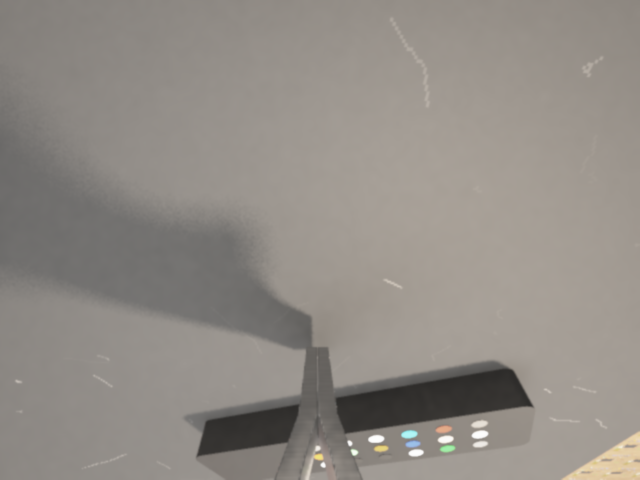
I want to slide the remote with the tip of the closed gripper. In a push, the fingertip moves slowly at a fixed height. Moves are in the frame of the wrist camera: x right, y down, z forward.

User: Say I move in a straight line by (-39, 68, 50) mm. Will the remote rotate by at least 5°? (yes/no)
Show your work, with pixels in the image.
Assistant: The push goes from (317, 363) to (248, 449).
In the image, it goes mostly down.
The center of mass is at (356, 432).
The push's line passes left of the center of mass.
Pushing down, left of the center of mass, turns it counterclockwise.
Answer: yes
